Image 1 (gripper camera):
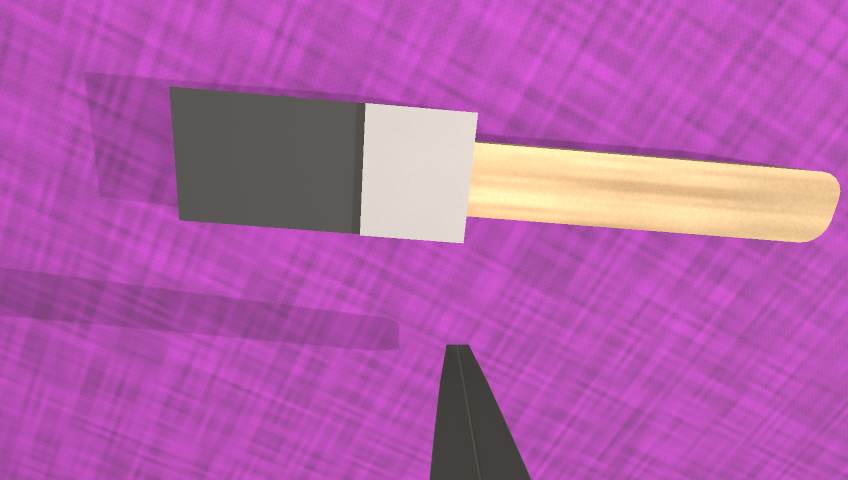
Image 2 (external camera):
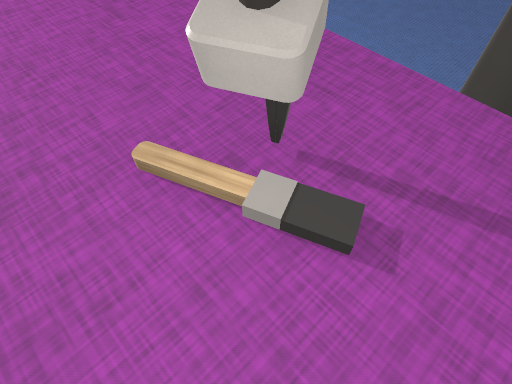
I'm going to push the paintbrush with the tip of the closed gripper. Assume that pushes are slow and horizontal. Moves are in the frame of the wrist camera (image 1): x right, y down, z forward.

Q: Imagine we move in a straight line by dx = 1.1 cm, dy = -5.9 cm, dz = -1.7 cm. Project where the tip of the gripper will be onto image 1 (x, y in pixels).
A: [508, 134]

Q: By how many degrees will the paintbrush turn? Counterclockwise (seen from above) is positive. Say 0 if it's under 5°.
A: 17

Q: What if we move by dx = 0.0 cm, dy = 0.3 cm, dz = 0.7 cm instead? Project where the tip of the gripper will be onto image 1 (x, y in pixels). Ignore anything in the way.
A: [454, 360]
